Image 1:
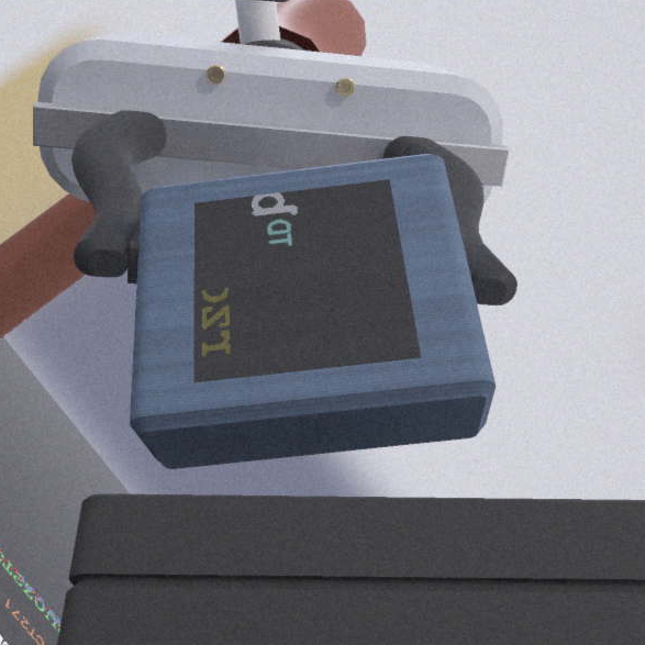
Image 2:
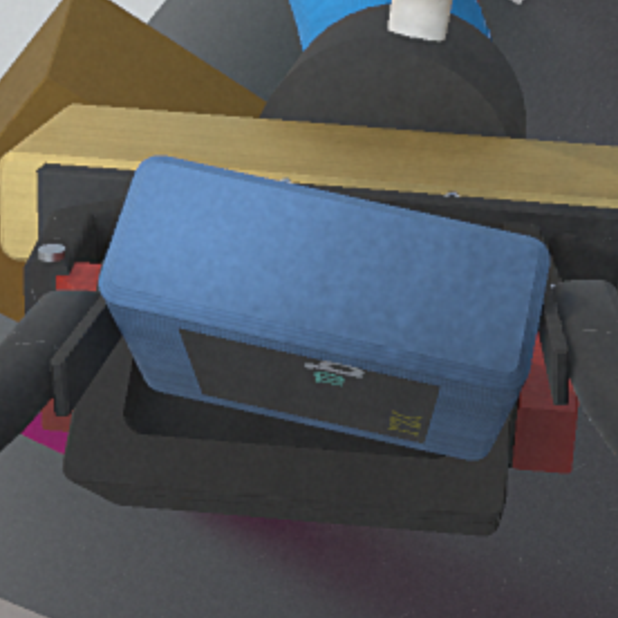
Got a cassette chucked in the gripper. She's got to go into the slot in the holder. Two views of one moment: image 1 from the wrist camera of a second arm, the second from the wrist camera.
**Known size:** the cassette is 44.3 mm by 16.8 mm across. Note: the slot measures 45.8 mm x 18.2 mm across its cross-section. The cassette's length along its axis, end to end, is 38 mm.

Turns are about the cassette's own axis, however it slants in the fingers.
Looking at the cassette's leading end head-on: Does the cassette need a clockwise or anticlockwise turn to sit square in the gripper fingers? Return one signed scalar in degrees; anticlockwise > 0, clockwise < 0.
-13
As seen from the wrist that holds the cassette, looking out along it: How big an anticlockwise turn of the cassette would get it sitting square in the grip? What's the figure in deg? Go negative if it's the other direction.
13
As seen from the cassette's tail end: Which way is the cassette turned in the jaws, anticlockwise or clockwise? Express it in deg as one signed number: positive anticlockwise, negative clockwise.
-13
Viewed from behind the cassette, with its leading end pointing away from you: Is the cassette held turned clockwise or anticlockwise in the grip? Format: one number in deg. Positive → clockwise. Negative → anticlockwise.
13
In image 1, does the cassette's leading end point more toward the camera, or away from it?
Toward
